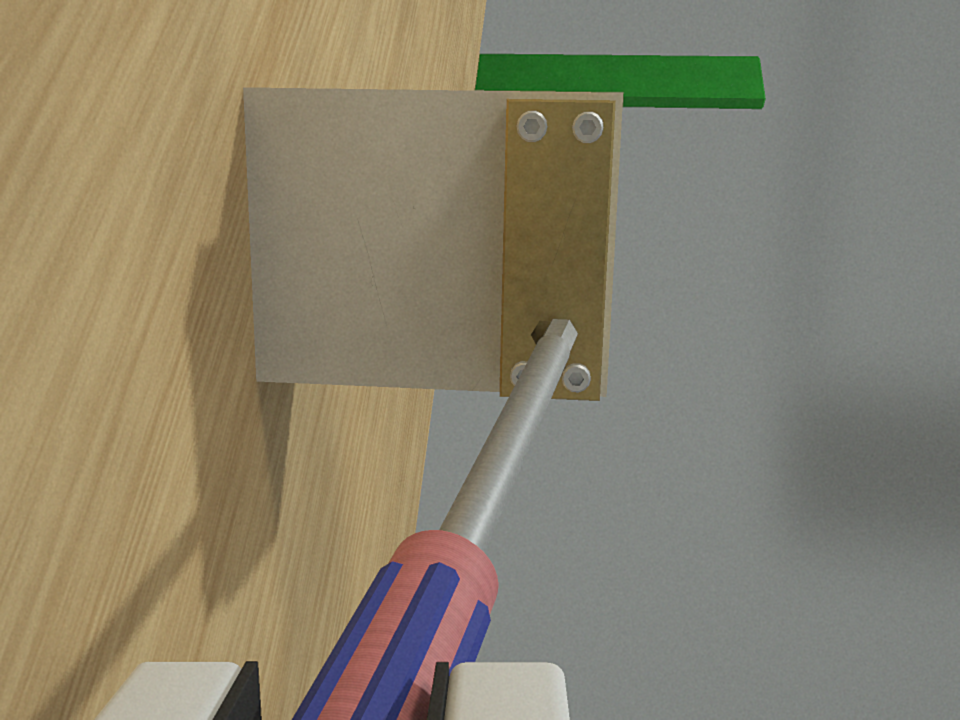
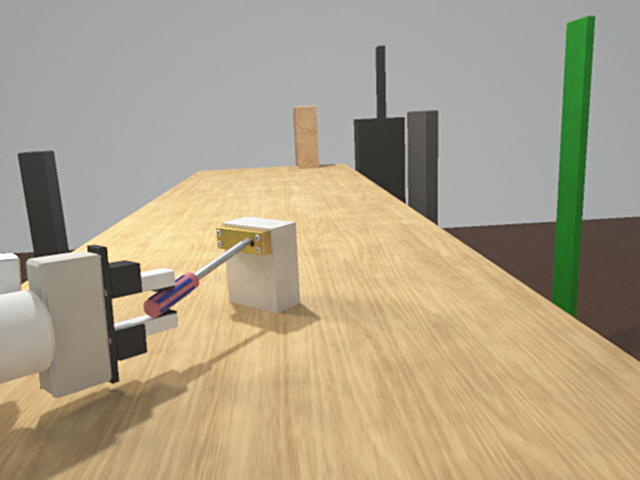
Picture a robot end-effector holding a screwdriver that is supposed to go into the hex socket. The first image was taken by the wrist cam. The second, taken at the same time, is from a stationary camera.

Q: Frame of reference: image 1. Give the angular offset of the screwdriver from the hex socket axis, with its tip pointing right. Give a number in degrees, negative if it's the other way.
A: 9.8
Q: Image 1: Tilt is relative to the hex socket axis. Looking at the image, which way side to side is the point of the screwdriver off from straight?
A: Right
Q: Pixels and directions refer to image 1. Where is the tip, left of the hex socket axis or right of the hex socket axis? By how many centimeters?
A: right, 0.31 cm
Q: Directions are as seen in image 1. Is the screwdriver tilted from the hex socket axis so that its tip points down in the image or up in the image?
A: up
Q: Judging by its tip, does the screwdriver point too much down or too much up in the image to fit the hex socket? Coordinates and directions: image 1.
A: up
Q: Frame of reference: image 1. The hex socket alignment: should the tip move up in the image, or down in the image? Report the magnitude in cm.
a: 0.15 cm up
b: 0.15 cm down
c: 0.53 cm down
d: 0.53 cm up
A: b
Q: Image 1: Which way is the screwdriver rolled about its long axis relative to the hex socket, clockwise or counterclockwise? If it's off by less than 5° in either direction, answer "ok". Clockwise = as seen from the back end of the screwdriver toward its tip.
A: ok
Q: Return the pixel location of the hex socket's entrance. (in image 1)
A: (547, 335)
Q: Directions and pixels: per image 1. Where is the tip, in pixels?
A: (561, 331)
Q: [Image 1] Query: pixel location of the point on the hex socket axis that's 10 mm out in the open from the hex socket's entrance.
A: (546, 345)
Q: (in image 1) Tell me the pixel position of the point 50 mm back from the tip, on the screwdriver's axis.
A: (506, 446)
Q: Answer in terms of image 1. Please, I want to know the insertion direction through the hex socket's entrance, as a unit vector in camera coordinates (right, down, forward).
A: [0.10, -0.24, 0.97]
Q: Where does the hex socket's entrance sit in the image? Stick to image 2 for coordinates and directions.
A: (251, 243)
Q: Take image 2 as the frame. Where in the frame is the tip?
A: (248, 241)
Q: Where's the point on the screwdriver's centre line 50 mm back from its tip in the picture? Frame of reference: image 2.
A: (217, 262)
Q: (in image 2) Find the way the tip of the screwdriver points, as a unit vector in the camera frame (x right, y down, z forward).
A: [0.43, -0.38, 0.82]
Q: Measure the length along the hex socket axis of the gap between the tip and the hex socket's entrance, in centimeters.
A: 0.31 cm
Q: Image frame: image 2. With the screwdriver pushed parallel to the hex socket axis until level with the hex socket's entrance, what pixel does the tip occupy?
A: (250, 240)
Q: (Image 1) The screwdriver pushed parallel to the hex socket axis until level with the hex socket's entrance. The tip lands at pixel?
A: (561, 328)
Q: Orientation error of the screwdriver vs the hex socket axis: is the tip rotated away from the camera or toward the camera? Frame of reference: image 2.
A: away
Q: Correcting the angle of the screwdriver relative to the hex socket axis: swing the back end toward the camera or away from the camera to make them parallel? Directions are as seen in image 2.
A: away
